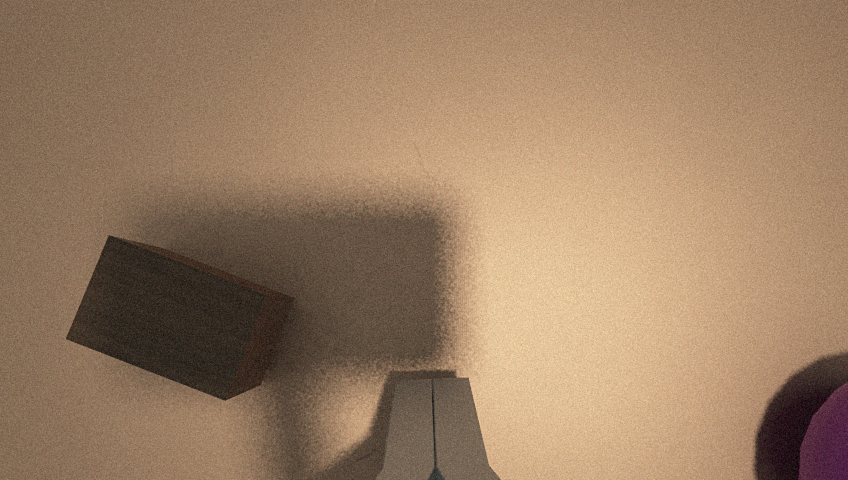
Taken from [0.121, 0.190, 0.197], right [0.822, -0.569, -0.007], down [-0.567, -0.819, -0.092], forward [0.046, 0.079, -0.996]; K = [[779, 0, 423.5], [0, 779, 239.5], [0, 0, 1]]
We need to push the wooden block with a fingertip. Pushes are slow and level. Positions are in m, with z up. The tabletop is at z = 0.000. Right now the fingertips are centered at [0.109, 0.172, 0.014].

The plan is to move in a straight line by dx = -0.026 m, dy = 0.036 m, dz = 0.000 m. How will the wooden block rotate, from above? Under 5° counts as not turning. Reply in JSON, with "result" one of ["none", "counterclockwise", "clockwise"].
{"result": "none"}
